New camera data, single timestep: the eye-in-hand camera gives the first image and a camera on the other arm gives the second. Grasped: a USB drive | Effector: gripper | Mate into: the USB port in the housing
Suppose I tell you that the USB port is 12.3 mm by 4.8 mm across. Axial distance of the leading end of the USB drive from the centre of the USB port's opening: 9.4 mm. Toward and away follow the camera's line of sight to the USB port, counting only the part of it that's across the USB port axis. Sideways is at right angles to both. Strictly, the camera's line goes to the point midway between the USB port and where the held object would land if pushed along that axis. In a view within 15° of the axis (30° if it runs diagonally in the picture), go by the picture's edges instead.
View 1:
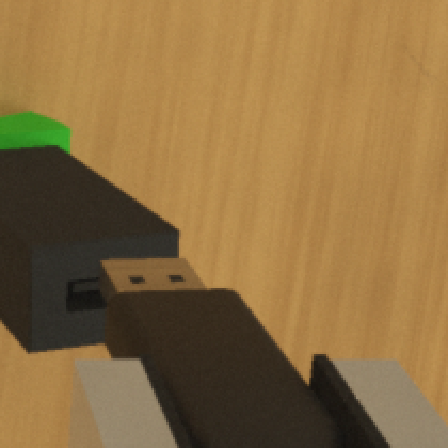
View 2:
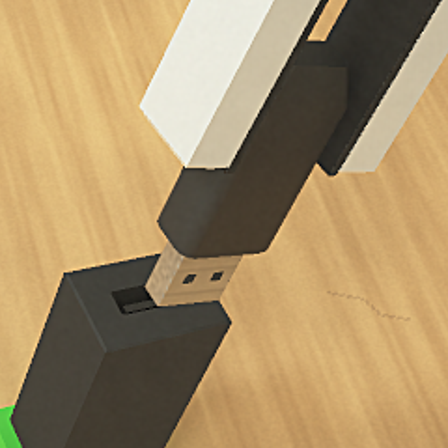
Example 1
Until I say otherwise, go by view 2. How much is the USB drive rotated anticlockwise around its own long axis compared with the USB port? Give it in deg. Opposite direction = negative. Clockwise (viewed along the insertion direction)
0

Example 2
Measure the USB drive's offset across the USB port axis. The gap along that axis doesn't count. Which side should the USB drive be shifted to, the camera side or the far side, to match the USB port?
The far side, 5.1 mm.

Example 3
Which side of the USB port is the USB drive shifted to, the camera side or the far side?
The camera side, 5.1 mm.

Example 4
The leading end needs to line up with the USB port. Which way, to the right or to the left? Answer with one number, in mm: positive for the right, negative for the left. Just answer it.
-4.5

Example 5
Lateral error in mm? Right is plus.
4.5 mm

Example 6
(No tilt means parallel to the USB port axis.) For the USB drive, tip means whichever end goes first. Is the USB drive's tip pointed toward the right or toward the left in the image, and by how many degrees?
Toward the left, 2°

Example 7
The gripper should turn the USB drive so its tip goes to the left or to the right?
So the tip goes to the right.

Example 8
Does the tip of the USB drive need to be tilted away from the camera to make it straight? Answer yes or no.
yes

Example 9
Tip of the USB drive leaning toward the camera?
Yes
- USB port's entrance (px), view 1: (105, 292)
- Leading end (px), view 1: (141, 272)
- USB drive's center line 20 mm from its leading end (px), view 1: (194, 356)
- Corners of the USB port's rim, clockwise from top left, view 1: (66, 281), (144, 272), (144, 303), (66, 312)
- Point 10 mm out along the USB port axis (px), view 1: (138, 322)
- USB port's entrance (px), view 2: (149, 296)
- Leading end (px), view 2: (181, 294)
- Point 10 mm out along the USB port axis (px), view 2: (166, 257)
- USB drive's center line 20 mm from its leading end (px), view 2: (233, 196)
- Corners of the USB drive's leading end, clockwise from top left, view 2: (143, 287), (205, 281), (219, 301), (157, 307)
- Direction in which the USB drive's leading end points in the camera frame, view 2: [-0.36, 0.77, 0.53]
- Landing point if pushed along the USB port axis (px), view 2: (164, 330)
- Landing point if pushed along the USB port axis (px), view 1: (110, 247)
